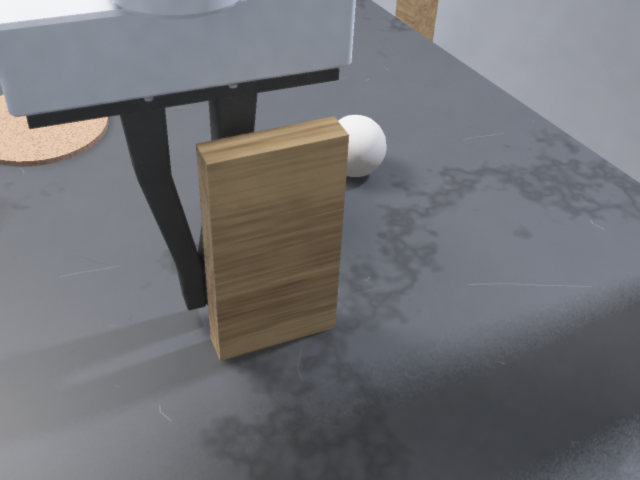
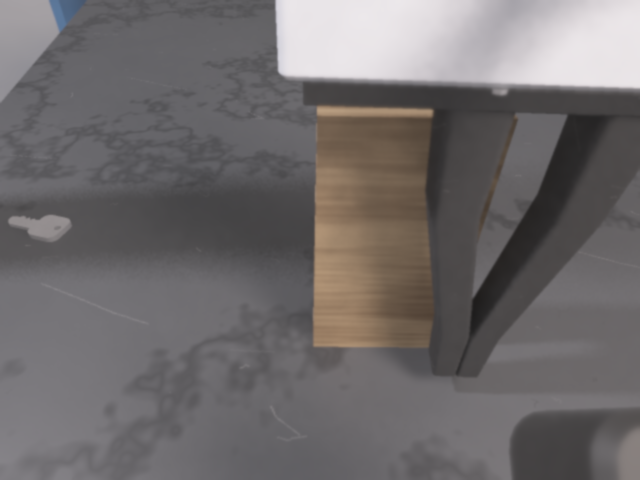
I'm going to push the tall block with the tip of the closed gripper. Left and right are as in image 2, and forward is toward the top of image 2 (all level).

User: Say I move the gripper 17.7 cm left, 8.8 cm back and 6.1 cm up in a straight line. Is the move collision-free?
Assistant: Yes
